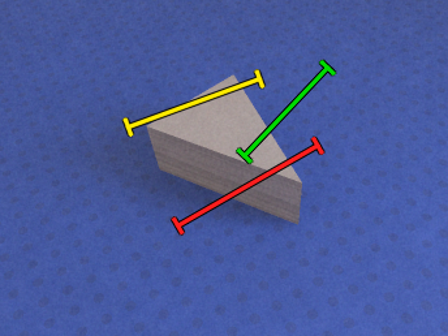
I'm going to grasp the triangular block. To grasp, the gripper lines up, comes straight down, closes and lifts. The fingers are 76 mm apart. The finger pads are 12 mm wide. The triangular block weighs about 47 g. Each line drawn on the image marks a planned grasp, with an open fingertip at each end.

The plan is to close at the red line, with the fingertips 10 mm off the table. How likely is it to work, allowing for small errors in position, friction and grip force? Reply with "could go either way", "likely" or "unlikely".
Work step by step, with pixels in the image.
Open fingertips: (177, 225) and (317, 145)
Way in: clear.
The fingers overlap it by 20 mm from their tips.
Width at the pads: 22 mm
Once gripped, the pads press on it about 20° from head-on.
Weight: about 47 g
Center of mass: (227, 146), 21 mm horizontally from the middle of where it's gripped
The pads can hold that.
Answer: likely
